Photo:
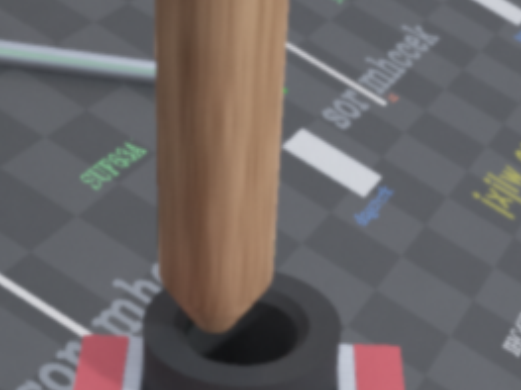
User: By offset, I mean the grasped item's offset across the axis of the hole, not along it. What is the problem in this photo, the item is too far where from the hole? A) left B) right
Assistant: A
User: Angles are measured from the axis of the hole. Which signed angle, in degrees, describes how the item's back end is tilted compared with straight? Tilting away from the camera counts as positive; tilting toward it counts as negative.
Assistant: -7°
